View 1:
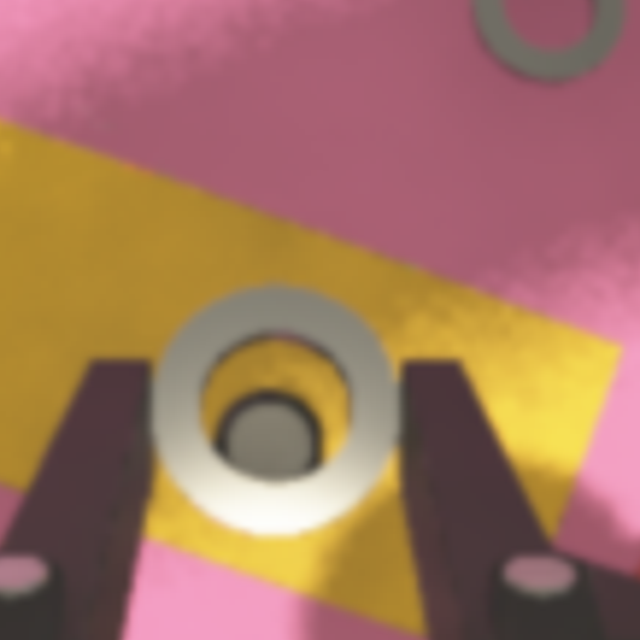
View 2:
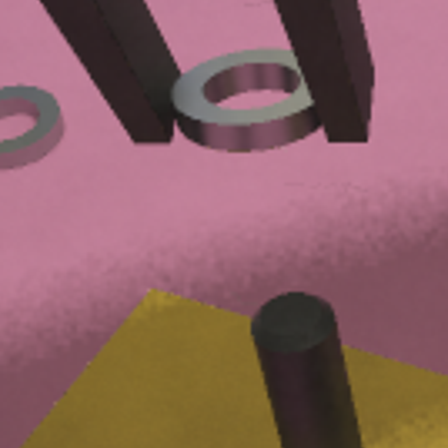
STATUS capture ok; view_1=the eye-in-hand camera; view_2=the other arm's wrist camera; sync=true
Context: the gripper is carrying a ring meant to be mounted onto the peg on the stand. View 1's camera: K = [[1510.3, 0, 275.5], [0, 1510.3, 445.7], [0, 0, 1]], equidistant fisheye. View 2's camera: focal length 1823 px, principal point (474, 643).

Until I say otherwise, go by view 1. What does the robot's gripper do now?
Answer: Swing the ring's tail end 10.0° toward the bottom of the picture, pivoting on its leading end. Move the ring 0.6 mm to the left and 4.4 mm toward the bottom of the picture. Then guide it straight on.
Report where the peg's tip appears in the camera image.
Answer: (269, 446)
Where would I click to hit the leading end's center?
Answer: (275, 414)
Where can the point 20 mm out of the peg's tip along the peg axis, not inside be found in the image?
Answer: (269, 451)
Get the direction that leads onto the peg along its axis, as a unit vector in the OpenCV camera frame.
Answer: [-0.01, -0.03, 1.00]
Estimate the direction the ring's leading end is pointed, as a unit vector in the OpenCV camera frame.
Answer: [-0.01, 0.14, 0.99]
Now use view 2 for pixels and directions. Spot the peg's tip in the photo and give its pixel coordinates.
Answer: (290, 313)
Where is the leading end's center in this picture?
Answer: (256, 113)
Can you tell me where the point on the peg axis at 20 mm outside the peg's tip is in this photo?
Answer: (269, 222)
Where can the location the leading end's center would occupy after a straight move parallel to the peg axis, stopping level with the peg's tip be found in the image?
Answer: (298, 295)
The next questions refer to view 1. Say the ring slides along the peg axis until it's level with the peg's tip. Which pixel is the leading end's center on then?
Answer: (274, 411)
